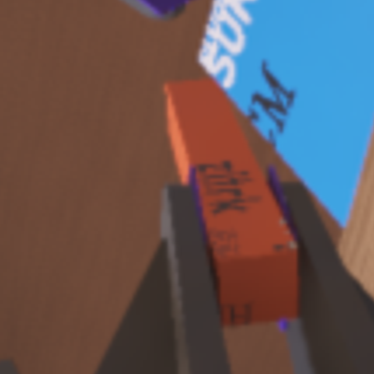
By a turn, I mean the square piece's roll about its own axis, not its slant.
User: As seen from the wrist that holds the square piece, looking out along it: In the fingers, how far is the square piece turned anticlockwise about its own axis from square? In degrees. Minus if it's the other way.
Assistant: 6
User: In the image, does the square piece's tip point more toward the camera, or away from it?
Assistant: away
